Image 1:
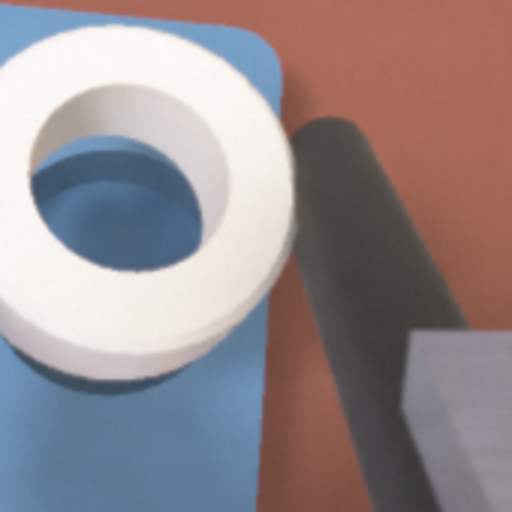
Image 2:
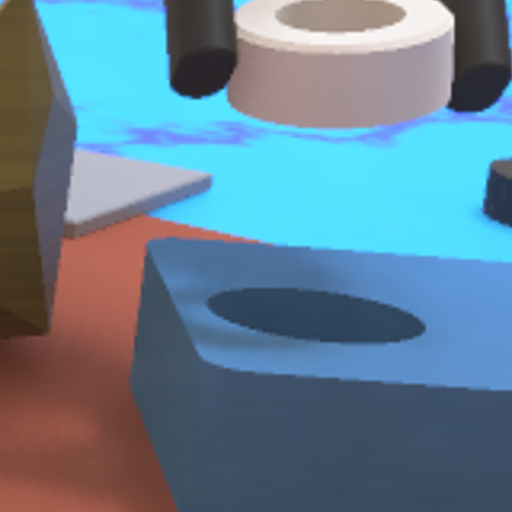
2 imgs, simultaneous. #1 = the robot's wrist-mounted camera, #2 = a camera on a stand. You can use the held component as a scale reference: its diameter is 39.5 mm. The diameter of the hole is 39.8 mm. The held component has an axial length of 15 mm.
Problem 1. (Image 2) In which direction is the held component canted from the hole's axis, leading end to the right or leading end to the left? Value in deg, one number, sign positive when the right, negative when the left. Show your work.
Leading end at (338, 94)
10 mm back along its center line: (339, 40)
If it were straight, that would be at (346, 38)
The difference has a component of 6.2 px to the left
At about 5.72 px/mm, that's 6.2 / 5.72 = 1.1 mm
Its rear end leans asin(1.1 / 10) = 6° that way, so its leading end points to the right
So: +6
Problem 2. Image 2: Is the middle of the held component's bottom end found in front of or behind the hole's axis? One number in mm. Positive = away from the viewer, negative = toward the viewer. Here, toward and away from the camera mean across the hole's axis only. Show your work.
Leading end at (338, 94), hole at (315, 314)
Gap along the axis ≈ 39.8 mm
Pushed straight in, it lands at (307, 311)
Its miss has a component of 2.2 px away from the viewer
Scale that way ≈ 1.26 px/mm
Offset = 2.2 / 1.26 = 1.7 mm
So: +1.7
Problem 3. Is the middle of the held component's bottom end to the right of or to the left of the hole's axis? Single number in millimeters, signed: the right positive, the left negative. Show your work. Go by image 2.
Leading end at (338, 94), hole at (315, 314)
Gap along the axis ≈ 39.8 mm
Pushed straight in, it lands at (307, 311)
Its miss has a component of 8.5 px to the left
Scale that way ≈ 5.55 px/mm
Offset = 8.5 / 5.55 = 1.5 mm
So: -1.5
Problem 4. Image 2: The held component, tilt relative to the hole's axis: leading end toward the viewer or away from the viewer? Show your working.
If it were straight, the held component would be seen about 81° from end-on
It's seen about 73° from end-on
Its rear end leans 81 - 73 = 8° toward the viewer, so its leading end points away from the viewer
So: Away
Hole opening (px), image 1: (108, 267)
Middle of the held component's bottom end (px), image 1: (112, 219)
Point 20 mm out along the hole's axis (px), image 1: (106, 238)
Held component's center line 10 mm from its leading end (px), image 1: (124, 189)
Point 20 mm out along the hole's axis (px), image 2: (330, 206)
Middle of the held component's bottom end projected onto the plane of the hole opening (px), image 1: (114, 281)
